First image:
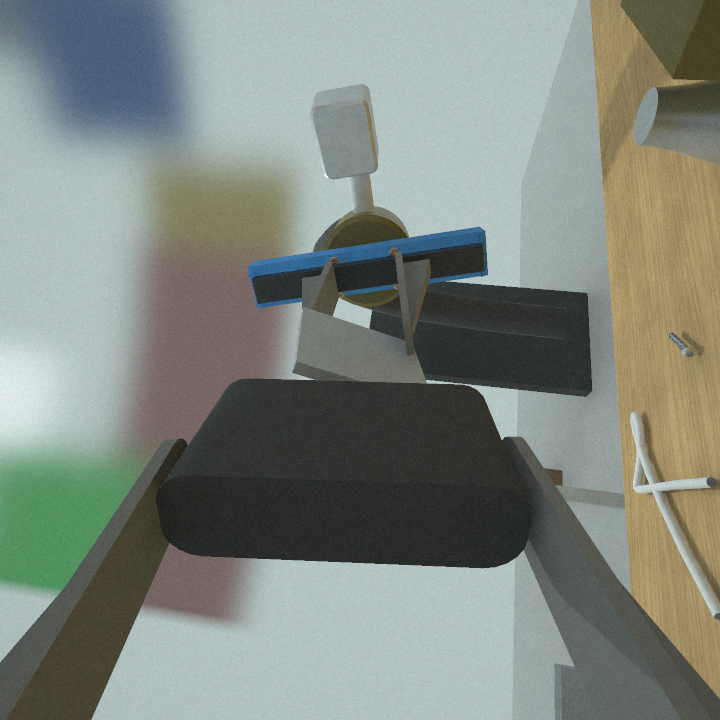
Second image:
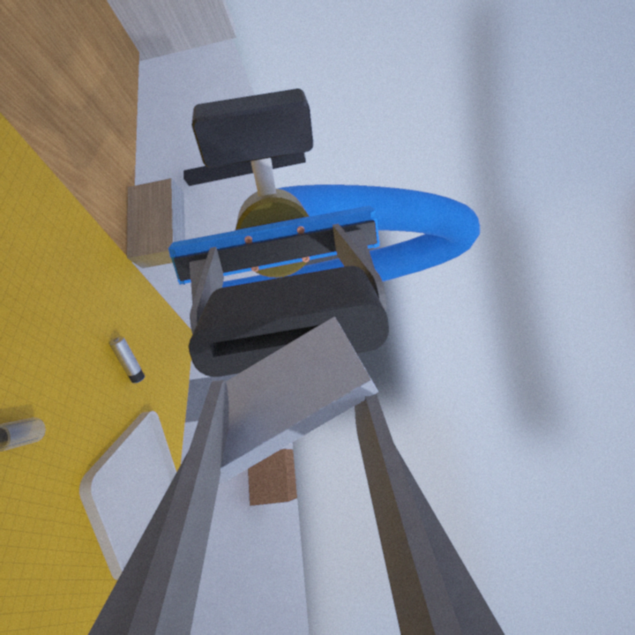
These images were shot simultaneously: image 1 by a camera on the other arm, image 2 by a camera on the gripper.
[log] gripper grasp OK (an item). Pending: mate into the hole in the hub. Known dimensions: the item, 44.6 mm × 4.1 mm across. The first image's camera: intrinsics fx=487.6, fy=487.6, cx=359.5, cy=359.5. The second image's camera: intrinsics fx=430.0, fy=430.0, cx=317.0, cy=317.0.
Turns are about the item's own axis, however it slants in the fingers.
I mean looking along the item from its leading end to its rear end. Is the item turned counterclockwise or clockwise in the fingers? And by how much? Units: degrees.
30 degrees clockwise
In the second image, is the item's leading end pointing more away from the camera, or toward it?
away
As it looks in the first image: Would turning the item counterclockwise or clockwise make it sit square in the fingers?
counterclockwise
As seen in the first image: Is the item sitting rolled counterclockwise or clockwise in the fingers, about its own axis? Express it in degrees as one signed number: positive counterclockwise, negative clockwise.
-30
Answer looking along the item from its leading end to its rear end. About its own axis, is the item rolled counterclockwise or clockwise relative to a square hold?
clockwise
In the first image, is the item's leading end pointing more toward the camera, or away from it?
toward
